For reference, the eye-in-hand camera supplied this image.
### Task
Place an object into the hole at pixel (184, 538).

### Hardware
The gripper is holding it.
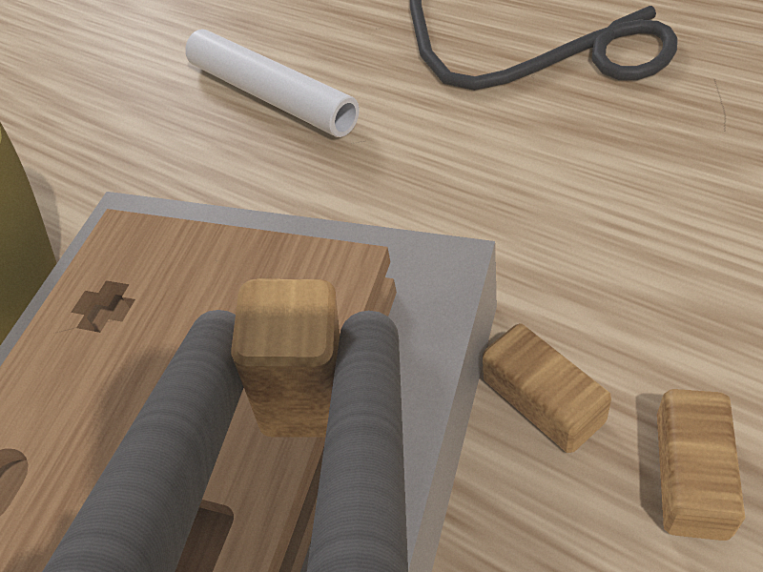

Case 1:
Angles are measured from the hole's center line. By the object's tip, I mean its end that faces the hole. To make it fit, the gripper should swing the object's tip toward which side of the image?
Right
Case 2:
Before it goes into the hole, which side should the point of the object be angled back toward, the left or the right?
It should be angled back toward the right.
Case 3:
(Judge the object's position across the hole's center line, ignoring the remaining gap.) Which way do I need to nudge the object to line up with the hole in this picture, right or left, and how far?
Left, 22.1 mm
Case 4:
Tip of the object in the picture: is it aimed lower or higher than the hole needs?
higher
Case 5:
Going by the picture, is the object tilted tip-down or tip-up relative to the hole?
tip-up
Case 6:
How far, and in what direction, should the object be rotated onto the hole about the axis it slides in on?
16 degrees clockwise
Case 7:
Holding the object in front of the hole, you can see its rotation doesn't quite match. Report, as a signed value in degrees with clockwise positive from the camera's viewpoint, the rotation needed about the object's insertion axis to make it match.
+16 degrees
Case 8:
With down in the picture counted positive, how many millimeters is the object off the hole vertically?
-18.7 mm
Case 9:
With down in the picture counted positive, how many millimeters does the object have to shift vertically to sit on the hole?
18.7 mm
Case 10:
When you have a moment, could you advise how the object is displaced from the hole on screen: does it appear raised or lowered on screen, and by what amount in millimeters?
Raised, 18.7 mm
